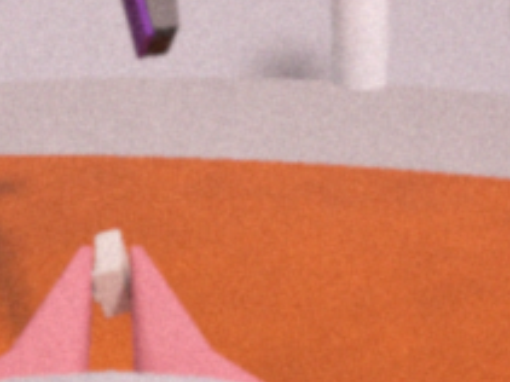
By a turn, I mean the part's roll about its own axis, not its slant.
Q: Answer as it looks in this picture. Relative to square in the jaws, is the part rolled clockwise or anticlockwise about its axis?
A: Anticlockwise
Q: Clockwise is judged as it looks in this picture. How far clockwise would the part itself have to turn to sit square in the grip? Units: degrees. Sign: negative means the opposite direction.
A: 17
